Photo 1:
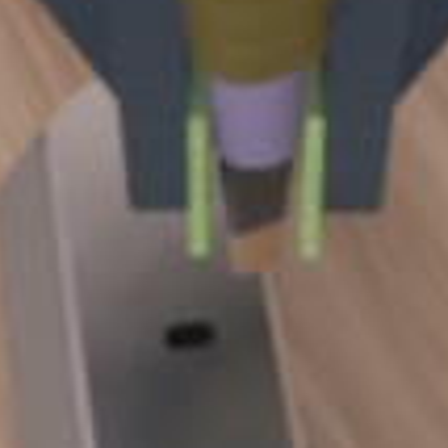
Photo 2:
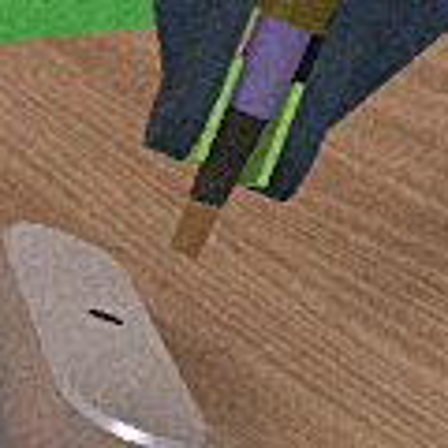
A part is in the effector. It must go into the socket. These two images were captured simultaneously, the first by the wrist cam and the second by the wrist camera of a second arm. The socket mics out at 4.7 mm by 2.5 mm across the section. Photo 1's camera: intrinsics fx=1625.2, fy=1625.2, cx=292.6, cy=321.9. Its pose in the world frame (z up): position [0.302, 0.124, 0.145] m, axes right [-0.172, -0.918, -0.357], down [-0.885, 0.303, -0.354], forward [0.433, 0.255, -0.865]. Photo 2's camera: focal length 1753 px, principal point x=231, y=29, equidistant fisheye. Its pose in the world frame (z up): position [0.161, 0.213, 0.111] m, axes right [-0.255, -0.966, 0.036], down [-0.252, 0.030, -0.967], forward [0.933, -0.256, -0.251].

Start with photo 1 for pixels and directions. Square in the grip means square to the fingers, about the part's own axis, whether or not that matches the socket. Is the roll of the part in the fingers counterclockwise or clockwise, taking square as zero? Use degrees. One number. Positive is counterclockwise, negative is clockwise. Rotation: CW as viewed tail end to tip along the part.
24
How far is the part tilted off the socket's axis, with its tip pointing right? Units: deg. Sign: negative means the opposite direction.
0
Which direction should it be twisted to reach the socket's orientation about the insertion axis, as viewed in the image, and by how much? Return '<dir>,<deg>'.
clockwise,14
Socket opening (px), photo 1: x=189, y=335
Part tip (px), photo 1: x=256, y=259
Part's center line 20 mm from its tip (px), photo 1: x=256, y=136
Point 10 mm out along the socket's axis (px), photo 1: x=185, y=286
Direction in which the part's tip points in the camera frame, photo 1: [-0.02, 0.44, 0.90]
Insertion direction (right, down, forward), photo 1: [-0.02, 0.44, 0.90]
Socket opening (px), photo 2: x=105, y=316
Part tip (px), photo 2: x=183, y=251
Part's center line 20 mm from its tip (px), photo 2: x=244, y=115
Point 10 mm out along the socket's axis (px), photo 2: x=135, y=250
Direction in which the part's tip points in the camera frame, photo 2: [-0.40, 0.91, 0.14]
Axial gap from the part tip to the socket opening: 12 mm
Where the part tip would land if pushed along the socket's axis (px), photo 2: x=148, y=328
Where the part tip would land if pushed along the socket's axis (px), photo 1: x=256, y=318
